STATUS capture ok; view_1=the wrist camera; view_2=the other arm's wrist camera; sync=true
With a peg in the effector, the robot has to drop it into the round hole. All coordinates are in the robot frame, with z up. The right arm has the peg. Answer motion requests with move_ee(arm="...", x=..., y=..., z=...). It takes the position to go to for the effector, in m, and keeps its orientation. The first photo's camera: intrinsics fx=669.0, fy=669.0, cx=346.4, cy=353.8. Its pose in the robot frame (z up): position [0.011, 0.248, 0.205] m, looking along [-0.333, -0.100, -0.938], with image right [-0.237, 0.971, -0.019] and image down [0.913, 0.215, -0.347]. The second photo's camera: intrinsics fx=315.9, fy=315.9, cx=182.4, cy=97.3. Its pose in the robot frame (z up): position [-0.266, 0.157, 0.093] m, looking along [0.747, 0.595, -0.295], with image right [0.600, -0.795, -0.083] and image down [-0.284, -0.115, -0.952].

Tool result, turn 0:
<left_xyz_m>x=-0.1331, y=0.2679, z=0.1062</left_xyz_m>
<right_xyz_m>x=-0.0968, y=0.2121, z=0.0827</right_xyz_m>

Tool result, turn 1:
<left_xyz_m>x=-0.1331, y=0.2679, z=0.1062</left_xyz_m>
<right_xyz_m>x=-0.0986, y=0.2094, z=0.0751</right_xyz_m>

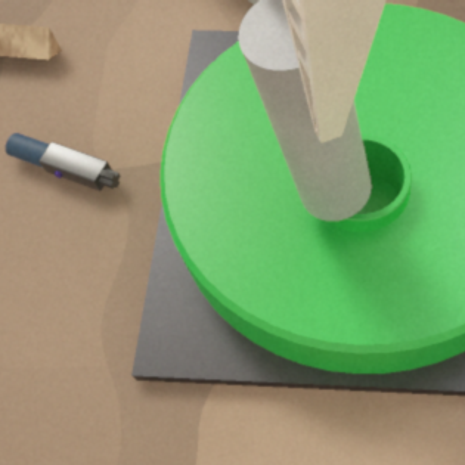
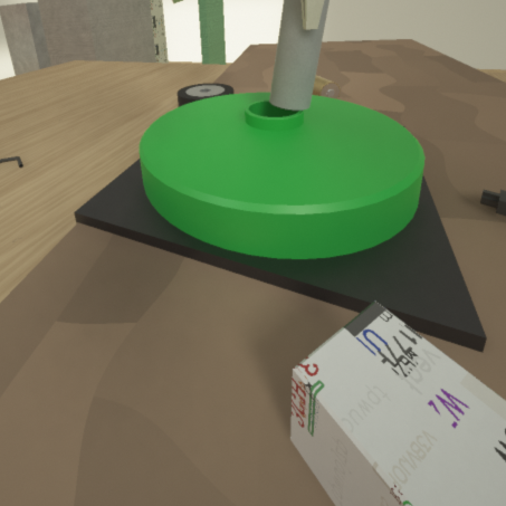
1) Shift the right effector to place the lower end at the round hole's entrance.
move_ee(arm="right", x=-0.1059, y=0.2155, z=0.0735)
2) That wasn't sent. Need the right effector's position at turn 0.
x=-0.0968, y=0.2121, z=0.0827
